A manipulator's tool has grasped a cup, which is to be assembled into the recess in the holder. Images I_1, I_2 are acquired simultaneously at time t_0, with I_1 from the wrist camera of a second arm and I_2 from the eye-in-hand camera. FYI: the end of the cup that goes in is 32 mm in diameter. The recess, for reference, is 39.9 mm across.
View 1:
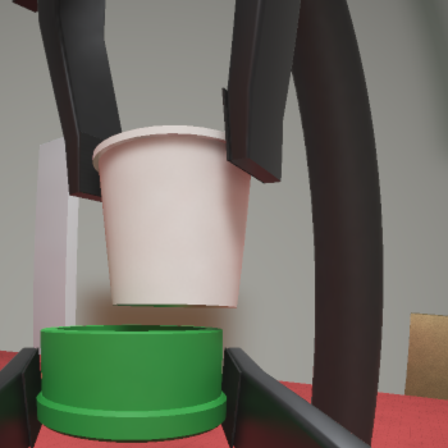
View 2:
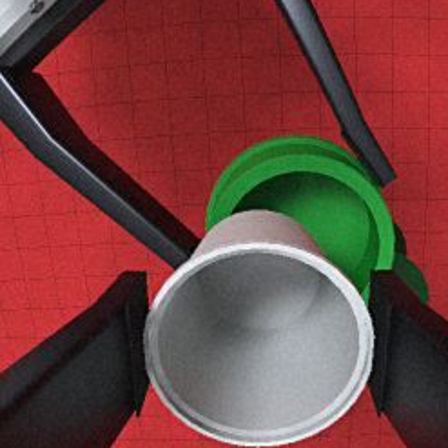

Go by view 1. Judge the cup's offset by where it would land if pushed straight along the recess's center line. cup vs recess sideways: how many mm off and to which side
11.2 mm, right

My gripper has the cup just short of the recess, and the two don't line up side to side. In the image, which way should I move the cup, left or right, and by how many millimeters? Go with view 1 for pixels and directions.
Left, 11.2 mm

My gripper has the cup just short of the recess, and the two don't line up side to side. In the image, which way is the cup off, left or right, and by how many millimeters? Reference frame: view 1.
Right, 11.2 mm

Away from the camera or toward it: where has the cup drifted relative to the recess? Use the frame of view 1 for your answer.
Toward it
